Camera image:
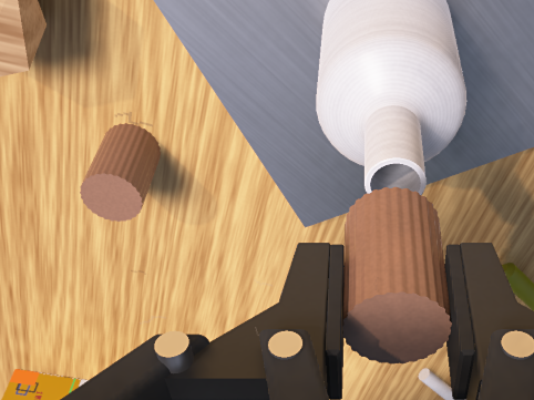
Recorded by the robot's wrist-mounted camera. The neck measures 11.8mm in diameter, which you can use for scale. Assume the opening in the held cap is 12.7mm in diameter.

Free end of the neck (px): [395, 184]
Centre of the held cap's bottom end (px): [391, 225]
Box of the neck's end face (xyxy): [364, 158, 426, 208]
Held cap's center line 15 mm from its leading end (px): [394, 285]
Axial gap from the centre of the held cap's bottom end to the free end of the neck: 12 mm
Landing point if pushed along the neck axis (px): [390, 183]
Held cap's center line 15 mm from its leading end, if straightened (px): [394, 285]
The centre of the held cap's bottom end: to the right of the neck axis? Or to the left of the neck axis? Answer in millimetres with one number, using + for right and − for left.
-1
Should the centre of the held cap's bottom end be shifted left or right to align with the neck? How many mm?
1 mm right
